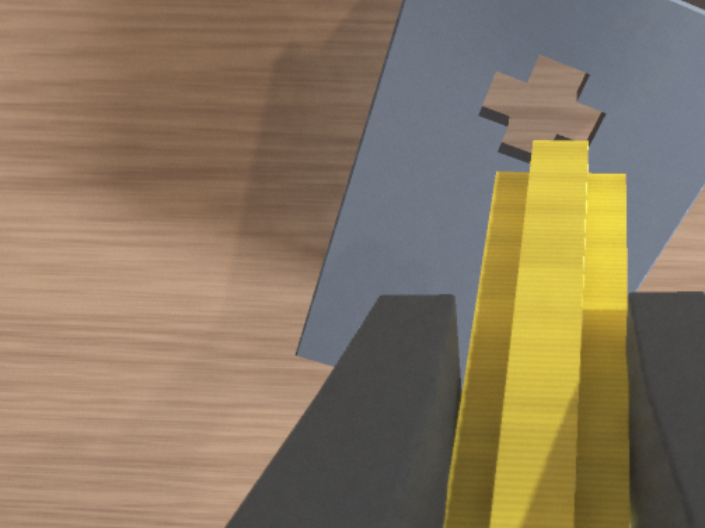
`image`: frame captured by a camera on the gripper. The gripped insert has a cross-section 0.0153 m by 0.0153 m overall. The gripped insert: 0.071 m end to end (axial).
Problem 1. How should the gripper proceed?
Swing the gripped insert's rear end 3° toward the camera, pivoting on its tip. Turn it 23° clockwise, as seen from its rear end. Move the gripped insert 3.0 mm left and 2.0 mm away from the camera. Then push it straight in.
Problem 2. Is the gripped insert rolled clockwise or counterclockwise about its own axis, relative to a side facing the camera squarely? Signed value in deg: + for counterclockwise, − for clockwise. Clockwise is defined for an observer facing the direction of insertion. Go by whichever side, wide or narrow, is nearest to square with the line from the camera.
3
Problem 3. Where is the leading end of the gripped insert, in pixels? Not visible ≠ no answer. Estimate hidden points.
[560, 194]
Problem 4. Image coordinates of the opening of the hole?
[542, 114]
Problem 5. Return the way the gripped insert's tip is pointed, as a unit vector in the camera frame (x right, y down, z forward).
[0.07, -0.73, 0.68]
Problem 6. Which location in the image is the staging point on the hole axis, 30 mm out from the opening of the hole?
[532, 248]
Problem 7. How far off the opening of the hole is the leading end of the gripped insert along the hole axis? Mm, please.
21.8 mm
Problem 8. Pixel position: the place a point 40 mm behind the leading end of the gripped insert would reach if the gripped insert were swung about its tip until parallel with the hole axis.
[551, 457]
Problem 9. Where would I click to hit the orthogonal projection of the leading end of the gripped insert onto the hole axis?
[535, 206]
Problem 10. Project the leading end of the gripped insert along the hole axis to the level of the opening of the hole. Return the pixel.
[564, 102]
